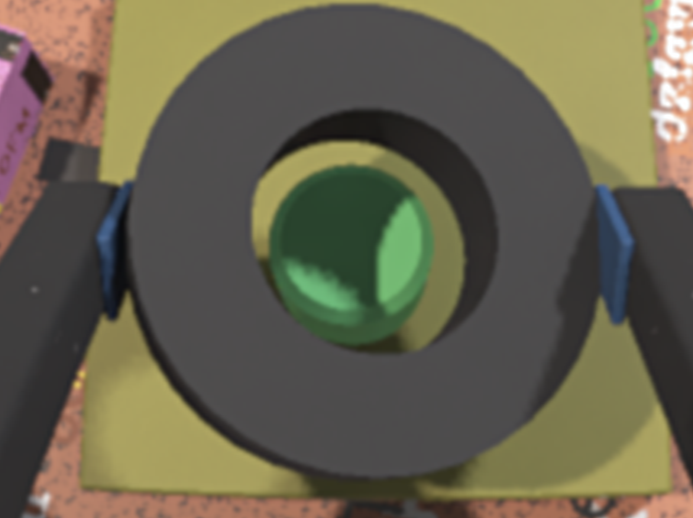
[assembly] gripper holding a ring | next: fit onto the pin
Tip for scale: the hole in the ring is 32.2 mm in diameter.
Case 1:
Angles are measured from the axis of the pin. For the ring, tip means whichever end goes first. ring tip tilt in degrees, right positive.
-13.8
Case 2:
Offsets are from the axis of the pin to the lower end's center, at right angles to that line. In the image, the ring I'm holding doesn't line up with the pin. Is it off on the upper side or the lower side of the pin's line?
lower
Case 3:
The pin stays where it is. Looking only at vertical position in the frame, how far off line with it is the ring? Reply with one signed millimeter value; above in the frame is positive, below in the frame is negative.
-5.8 mm
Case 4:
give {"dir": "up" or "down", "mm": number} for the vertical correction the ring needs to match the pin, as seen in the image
{"dir": "up", "mm": 5.8}
